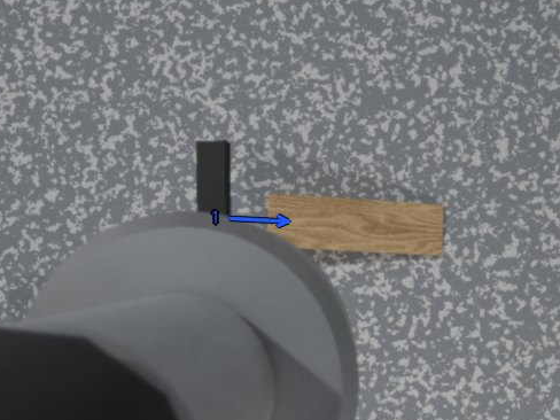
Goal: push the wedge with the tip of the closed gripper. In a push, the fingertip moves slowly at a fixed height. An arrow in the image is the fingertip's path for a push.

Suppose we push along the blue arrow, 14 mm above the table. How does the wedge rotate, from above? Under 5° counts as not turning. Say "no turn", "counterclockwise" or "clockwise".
no turn
